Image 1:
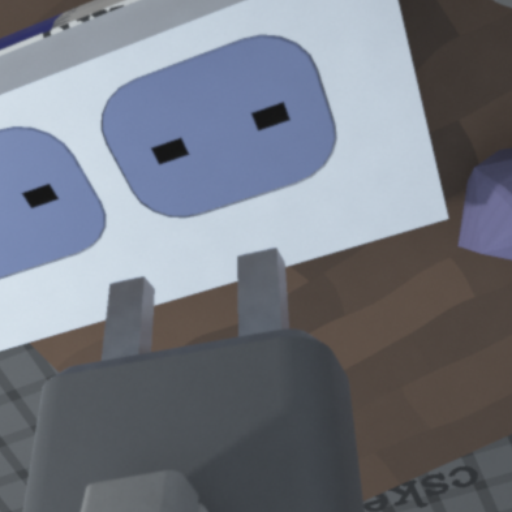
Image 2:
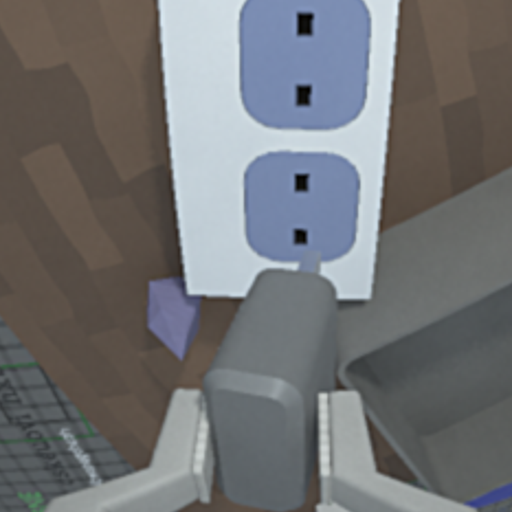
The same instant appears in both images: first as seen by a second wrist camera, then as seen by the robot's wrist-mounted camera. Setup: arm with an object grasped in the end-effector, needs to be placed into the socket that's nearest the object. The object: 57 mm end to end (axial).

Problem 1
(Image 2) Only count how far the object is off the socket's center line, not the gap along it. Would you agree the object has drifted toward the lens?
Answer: Yes

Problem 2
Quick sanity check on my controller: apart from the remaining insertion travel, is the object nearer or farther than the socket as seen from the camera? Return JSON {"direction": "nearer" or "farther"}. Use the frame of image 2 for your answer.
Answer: {"direction": "nearer"}

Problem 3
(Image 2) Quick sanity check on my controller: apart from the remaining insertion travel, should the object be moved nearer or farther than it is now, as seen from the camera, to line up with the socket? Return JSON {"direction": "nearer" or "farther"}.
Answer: {"direction": "farther"}

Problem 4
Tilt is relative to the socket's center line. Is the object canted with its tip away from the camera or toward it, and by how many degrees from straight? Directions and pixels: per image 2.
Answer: Tip away from the camera, 8°

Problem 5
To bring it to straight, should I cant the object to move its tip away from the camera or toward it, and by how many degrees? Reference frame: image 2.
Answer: Tip toward the camera, 8°

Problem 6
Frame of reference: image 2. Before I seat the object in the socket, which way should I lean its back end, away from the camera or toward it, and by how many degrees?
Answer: Away from the camera, by 8 degrees.

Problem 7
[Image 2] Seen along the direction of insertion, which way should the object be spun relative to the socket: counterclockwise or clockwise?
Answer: It should be spun clockwise.

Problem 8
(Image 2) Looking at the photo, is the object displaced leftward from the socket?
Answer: No

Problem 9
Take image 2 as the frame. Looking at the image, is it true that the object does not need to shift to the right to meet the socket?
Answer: Yes

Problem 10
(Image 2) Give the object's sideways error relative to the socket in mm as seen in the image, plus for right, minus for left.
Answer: +3.6 mm

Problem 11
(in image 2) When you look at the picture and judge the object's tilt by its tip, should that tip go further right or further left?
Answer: The tip should go further left.

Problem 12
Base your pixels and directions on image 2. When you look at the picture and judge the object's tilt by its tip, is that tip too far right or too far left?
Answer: The tip is too far right.

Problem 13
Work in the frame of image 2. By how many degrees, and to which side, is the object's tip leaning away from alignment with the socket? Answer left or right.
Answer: 12 degrees, right
